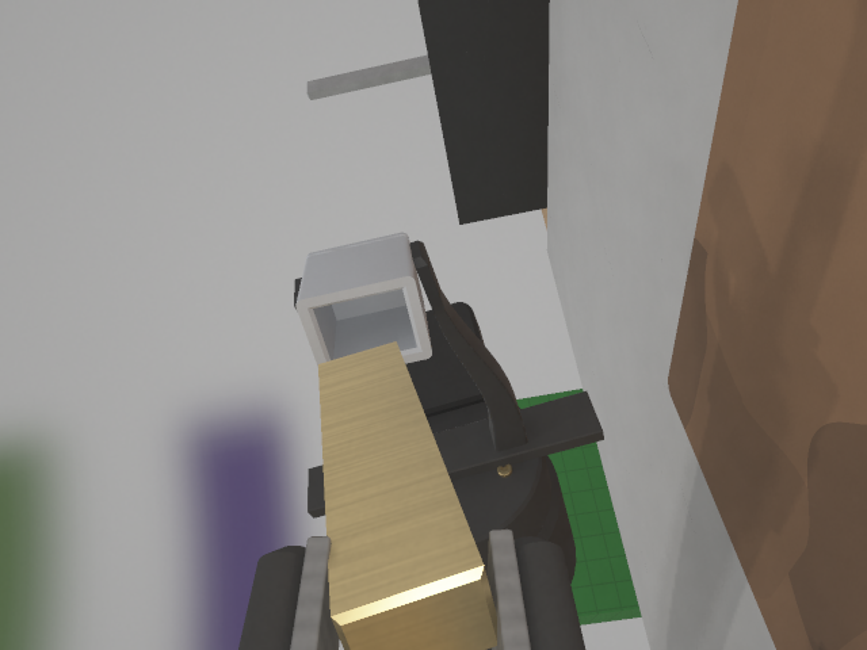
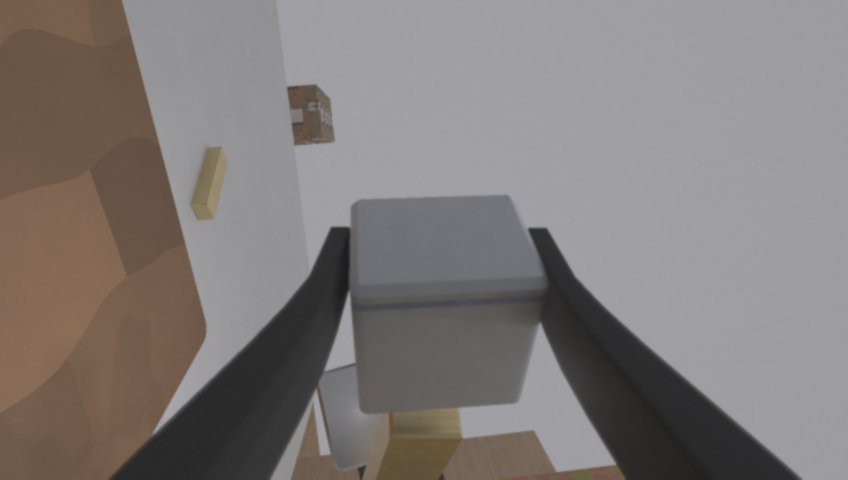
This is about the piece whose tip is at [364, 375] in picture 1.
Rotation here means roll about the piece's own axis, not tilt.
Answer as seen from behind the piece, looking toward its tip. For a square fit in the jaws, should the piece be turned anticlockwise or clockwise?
clockwise
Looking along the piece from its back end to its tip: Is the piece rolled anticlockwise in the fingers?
yes
